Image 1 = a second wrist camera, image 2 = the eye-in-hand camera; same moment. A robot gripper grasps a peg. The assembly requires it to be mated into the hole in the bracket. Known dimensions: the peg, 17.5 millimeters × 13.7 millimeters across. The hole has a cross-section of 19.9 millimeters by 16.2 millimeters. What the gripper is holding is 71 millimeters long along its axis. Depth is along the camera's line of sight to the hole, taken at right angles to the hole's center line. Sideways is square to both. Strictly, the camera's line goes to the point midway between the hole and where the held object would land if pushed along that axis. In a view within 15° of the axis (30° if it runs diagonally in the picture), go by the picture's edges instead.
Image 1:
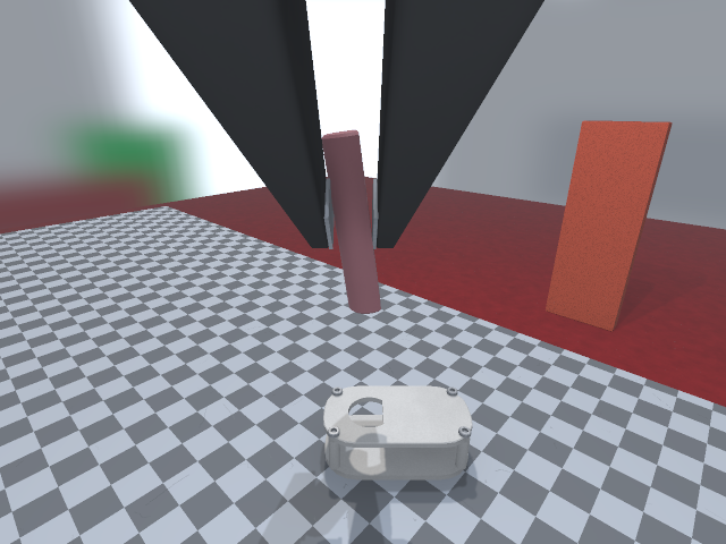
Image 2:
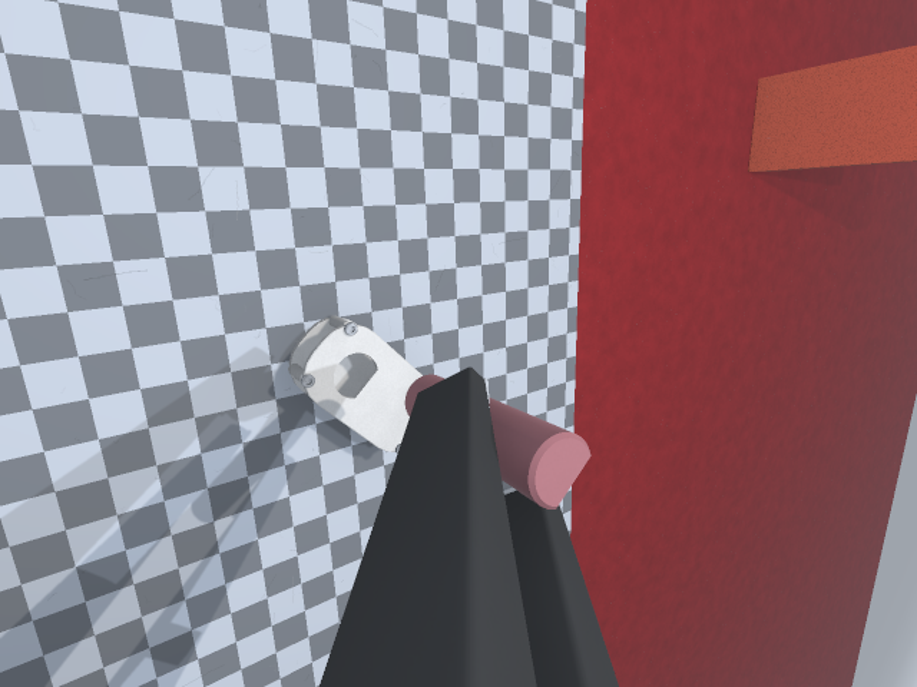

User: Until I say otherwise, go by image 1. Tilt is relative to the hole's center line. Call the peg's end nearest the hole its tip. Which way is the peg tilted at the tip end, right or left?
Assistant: Right

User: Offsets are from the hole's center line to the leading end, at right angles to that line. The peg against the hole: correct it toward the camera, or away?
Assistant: toward the camera
